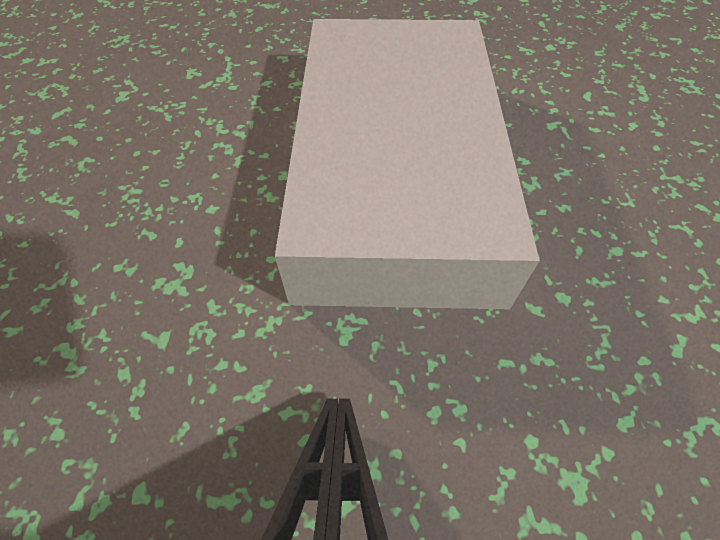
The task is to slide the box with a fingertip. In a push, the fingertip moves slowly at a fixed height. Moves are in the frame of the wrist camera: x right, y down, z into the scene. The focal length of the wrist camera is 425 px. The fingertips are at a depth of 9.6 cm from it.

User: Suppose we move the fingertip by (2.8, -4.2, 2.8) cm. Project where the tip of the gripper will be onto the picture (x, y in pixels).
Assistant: (440, 232)

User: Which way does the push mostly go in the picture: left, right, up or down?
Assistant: up

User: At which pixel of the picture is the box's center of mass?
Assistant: (397, 142)

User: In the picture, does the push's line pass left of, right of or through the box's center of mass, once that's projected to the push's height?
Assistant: Right of it

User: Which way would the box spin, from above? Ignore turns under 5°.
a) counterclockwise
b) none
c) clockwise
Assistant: a
